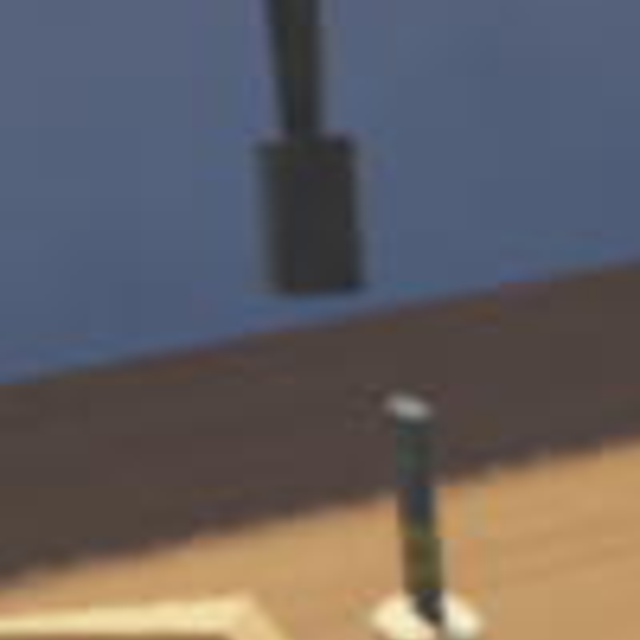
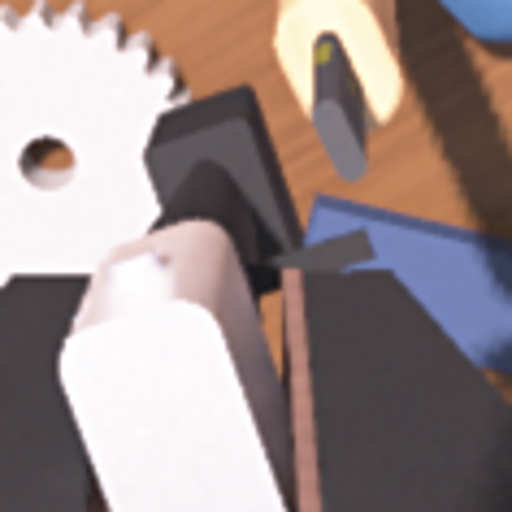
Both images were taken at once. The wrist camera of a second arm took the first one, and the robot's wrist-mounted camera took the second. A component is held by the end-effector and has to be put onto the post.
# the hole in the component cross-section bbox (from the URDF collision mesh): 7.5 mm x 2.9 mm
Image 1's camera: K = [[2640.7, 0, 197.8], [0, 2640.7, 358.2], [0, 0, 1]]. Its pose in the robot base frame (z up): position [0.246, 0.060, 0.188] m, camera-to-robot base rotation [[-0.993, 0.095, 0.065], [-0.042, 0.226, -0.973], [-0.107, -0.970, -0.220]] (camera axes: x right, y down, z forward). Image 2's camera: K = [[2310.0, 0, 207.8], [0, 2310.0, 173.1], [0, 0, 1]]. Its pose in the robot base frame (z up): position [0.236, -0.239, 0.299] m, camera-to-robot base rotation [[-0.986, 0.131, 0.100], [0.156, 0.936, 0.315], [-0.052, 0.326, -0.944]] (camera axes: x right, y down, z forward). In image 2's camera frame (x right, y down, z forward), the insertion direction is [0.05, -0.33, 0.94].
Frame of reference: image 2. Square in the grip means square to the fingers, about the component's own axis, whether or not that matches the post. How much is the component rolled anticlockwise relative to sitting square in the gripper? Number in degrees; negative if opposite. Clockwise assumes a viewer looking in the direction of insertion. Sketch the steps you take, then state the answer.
Across its leading end, its midline runs from (181, 190) to (278, 157)
Square in the fingers, that would run from (178, 174) to (281, 174)
So it's rolled about 19° anticlockwise
Answer: 19

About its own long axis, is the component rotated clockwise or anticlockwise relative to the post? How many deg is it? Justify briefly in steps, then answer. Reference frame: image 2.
Across its leading end, its midline runs from (181, 190) to (278, 157)
Matched to the post, that would run from (183, 194) to (276, 153)
So it's rolled about 6° clockwise
Answer: 6° clockwise

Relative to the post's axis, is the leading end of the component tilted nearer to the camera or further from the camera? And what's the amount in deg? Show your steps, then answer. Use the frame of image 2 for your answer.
Leading end at (230, 174)
50 mm back along its center line: (193, 367)
If it were straight, that would be at (189, 479)
The difference has a component of 109.5 px nearer to the camera
At about 17.17 px/mm, that's 109.5 / 17.17 = 6.4 mm
Its rear end leans asin(6.4 / 50) = 7° that way, so its leading end points further from the camera
Answer: 7° further
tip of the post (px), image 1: (407, 407)
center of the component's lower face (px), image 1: (313, 292)
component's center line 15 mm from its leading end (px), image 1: (302, 133)
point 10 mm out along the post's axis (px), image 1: (398, 304)
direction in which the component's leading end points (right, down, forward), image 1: [0.08, 0.99, 0.10]
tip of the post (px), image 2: (339, 141)
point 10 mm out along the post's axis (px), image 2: (339, 183)
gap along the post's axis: 11.5 mm
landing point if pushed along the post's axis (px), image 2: (236, 126)
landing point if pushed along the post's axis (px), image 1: (325, 409)

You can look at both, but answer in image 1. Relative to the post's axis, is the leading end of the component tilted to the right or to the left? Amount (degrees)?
1° left

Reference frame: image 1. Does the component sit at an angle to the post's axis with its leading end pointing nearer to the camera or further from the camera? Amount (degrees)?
7° nearer

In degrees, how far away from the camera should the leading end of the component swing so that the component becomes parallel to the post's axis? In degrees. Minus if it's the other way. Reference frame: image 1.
7
